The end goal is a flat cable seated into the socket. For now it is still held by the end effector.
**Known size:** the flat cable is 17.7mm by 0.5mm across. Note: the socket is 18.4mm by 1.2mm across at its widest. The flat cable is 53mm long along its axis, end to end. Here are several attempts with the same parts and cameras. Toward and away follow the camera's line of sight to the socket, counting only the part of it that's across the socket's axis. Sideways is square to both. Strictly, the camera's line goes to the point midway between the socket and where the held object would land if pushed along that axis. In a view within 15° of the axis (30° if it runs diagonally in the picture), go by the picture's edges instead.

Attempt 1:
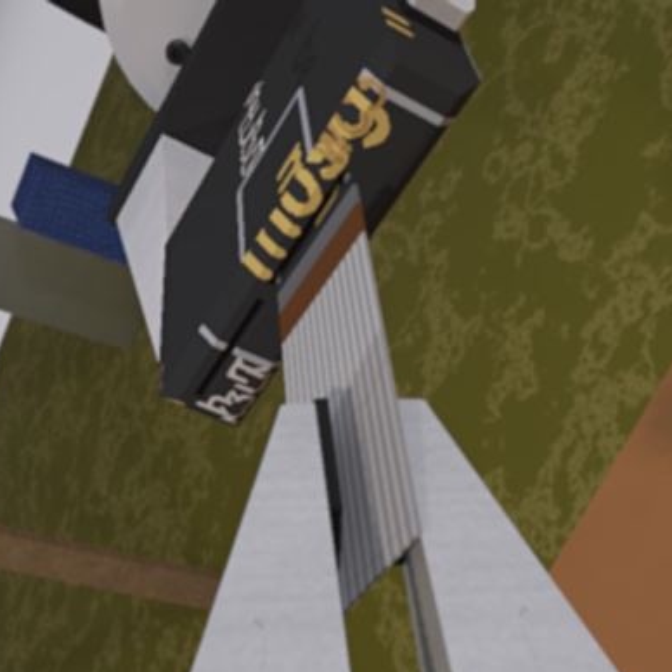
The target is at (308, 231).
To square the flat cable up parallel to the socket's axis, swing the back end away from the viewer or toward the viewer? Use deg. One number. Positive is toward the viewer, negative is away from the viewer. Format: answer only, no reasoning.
2
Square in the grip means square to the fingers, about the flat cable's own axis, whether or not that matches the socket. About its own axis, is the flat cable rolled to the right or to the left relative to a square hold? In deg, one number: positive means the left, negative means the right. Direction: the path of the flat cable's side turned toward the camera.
-30
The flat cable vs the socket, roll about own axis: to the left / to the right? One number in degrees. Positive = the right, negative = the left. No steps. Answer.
0
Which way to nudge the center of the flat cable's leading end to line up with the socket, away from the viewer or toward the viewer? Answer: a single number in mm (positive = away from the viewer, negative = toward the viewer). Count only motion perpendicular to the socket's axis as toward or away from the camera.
3
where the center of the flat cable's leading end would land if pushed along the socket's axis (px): (311, 211)

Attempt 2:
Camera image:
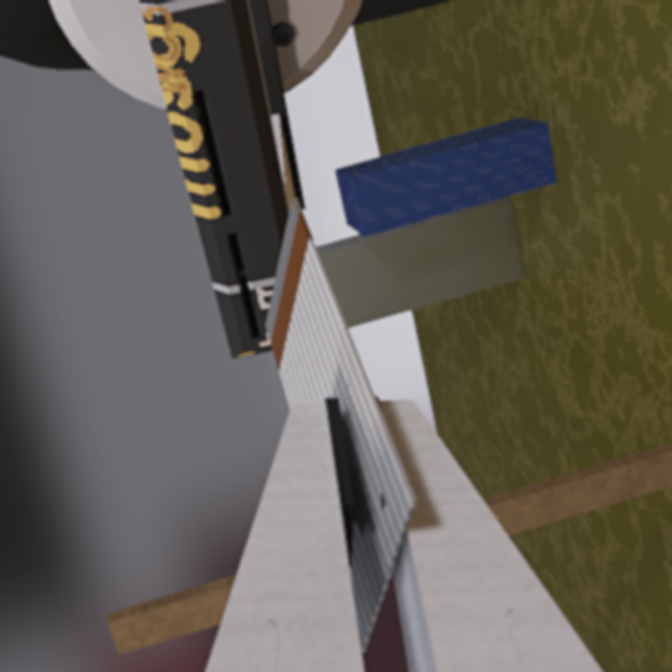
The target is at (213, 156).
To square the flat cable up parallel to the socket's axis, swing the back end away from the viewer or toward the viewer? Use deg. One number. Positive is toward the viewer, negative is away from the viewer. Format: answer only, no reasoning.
-1
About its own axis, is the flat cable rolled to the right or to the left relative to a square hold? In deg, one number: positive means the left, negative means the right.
-11
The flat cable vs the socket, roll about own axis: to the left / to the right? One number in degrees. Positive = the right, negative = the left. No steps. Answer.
21
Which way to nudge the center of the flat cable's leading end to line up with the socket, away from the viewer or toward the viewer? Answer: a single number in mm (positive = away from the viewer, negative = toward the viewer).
-5
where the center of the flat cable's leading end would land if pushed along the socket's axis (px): (266, 186)

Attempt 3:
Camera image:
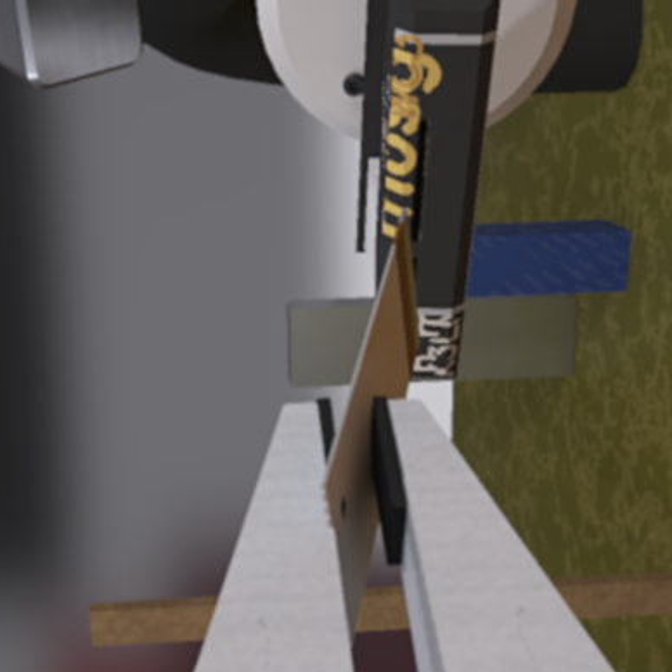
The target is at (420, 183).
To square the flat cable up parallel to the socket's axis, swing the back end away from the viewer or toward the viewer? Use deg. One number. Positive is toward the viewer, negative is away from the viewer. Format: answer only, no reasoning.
-4
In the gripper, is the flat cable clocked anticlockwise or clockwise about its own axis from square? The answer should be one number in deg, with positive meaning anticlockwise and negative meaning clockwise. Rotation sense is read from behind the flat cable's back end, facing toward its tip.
9
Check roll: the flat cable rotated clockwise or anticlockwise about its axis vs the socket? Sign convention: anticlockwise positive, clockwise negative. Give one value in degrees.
9
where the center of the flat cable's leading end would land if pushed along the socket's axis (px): (406, 184)

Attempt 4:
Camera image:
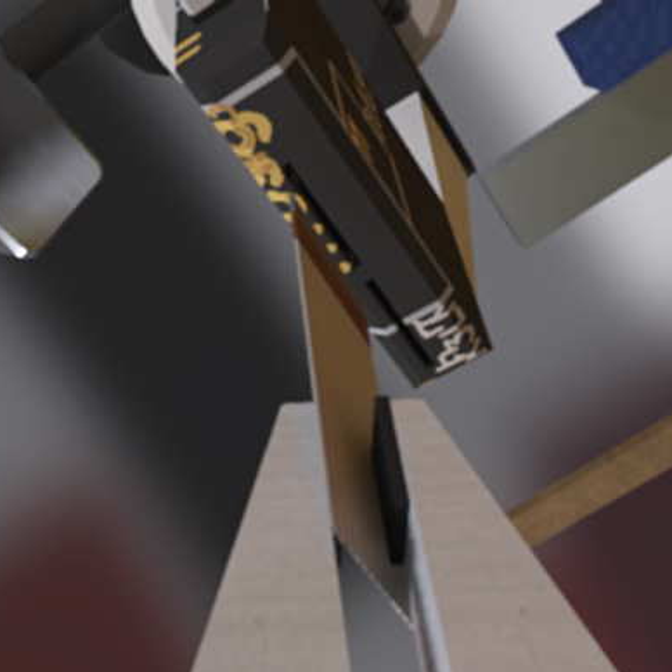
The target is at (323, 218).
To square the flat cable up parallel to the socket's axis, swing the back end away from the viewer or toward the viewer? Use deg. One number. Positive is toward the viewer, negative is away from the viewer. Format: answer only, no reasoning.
-1
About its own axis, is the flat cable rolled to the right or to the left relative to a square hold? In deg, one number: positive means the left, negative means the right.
30
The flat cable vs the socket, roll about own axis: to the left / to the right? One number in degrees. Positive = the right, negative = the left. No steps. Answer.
3
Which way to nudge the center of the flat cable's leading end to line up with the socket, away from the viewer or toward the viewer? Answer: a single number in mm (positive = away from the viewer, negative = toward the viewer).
2
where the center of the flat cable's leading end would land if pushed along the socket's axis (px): (318, 205)

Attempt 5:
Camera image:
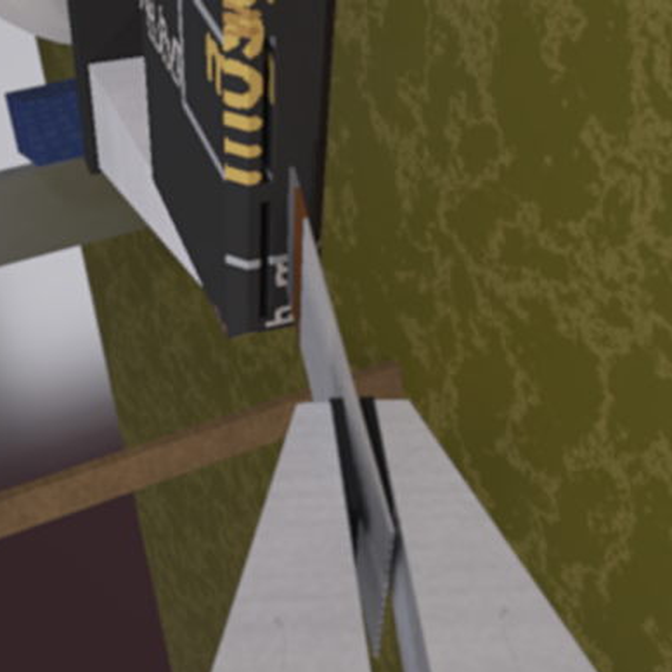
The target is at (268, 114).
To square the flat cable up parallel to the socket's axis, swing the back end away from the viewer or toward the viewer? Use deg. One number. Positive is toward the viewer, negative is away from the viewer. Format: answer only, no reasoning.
-5
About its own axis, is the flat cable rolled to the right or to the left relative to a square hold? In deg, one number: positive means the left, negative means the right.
-1
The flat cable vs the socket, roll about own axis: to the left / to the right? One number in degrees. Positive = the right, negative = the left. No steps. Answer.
-1
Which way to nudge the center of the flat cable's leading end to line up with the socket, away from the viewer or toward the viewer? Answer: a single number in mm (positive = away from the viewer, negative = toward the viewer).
-11
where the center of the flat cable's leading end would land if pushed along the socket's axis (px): (272, 202)

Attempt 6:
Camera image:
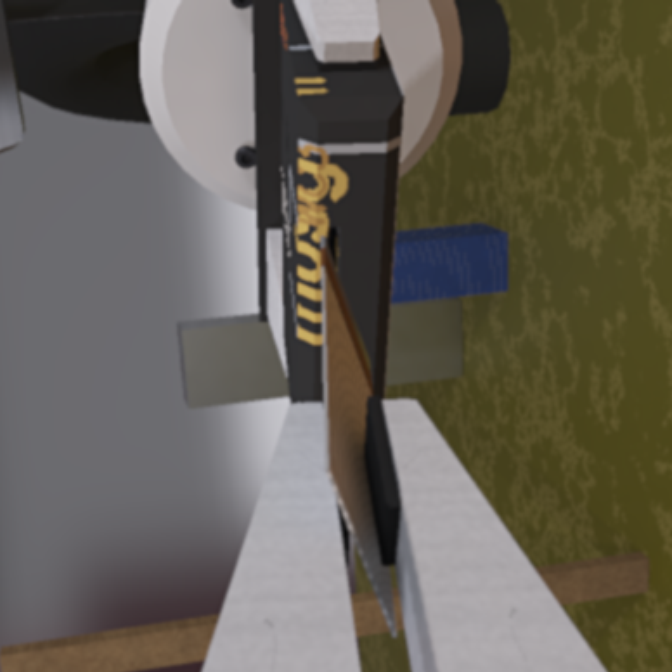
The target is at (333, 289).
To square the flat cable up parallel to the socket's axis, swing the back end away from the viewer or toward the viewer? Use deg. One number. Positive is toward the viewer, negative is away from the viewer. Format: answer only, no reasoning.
-9
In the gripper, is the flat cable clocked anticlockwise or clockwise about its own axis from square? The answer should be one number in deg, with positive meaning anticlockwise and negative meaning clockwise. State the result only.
19
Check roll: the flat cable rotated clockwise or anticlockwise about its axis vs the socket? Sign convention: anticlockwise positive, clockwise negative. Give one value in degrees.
20
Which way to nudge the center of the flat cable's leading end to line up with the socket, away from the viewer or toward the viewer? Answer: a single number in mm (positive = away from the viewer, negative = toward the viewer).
6
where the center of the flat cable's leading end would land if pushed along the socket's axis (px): (336, 252)

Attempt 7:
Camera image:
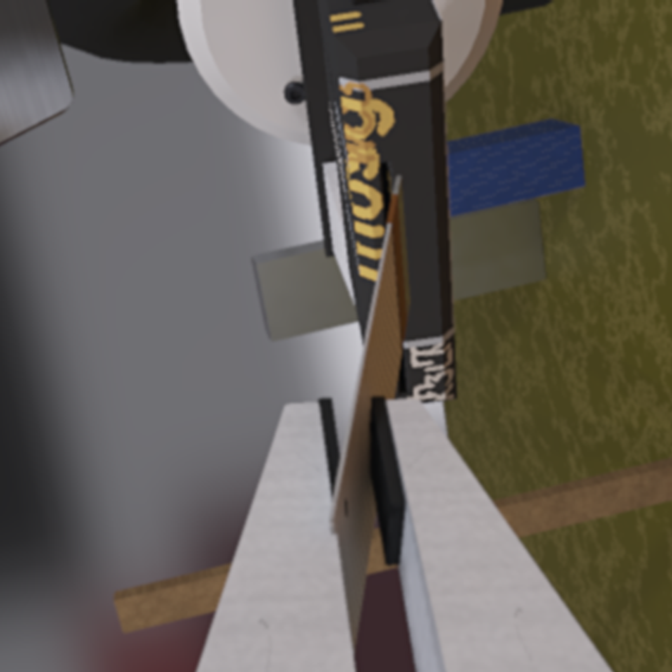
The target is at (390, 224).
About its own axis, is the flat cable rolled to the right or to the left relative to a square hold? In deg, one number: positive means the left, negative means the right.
8
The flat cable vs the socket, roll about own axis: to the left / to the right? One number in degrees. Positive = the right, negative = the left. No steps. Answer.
0
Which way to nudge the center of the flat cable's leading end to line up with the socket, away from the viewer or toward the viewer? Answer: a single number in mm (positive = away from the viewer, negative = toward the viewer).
8
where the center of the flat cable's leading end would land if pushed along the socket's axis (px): (385, 174)

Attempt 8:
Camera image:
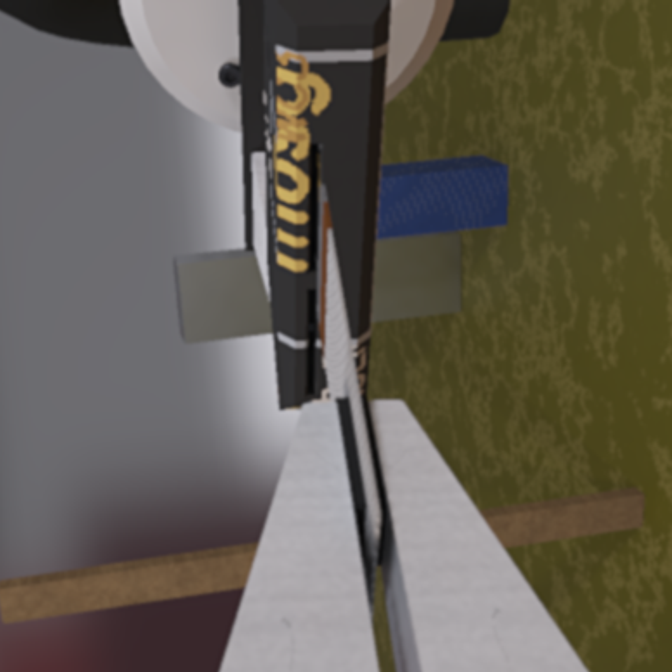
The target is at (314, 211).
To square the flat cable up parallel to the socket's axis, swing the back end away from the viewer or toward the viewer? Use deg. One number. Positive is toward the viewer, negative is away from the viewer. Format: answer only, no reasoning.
0
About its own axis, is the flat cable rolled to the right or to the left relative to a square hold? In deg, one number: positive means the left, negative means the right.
0
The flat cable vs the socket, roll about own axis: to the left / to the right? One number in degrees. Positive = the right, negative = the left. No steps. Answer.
0
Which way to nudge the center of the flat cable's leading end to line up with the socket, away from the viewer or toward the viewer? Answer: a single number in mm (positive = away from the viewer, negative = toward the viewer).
0
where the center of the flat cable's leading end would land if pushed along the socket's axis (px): (314, 211)
